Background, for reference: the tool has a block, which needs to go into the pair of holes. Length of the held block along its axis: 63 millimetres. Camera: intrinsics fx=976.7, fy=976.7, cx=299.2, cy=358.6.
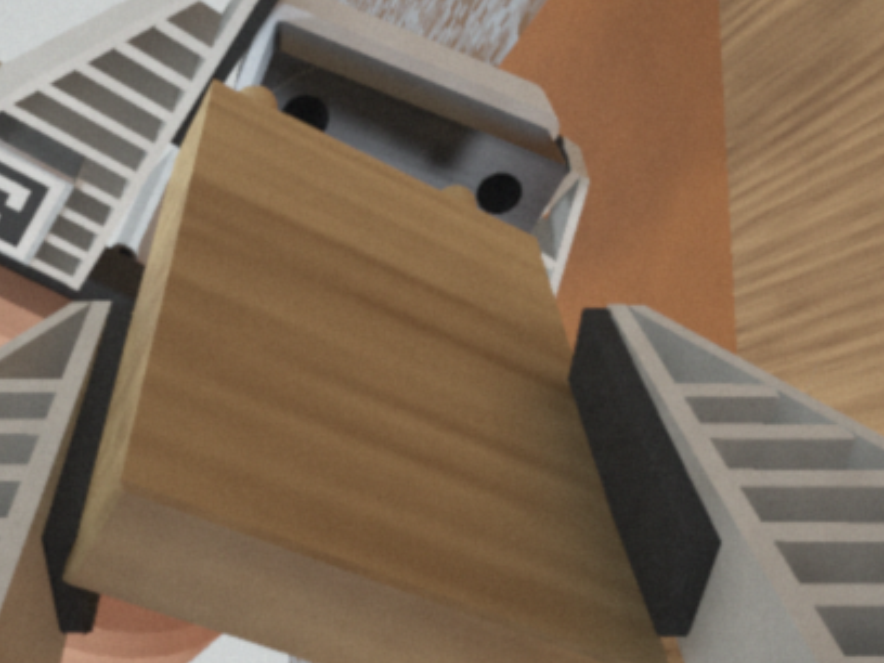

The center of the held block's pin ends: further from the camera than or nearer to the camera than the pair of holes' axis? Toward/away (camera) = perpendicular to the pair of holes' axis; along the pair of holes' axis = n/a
nearer
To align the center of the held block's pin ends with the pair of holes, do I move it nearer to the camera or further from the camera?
further
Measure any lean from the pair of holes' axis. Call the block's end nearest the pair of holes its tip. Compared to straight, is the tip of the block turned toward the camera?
Yes
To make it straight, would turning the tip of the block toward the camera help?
No
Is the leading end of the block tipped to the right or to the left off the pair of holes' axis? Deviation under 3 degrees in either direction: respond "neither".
neither
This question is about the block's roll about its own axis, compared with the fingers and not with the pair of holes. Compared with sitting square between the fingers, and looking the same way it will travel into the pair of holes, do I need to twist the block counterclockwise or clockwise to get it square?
counterclockwise
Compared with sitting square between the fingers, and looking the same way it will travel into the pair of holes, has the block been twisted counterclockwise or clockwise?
clockwise
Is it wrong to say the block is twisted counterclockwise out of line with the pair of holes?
Yes
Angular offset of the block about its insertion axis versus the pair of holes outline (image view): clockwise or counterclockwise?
clockwise
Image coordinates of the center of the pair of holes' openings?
[404, 156]
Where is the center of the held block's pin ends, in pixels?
[357, 154]
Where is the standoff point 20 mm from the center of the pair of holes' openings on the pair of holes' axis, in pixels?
[419, 240]
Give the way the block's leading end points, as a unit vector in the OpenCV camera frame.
[0.03, -0.62, 0.78]
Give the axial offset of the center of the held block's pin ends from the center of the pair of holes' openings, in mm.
5.9 mm
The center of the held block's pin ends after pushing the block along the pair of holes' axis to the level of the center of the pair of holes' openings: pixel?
[355, 132]
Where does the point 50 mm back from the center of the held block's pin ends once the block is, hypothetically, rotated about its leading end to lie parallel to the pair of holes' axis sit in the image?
[384, 457]
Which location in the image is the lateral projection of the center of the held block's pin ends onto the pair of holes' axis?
[408, 179]
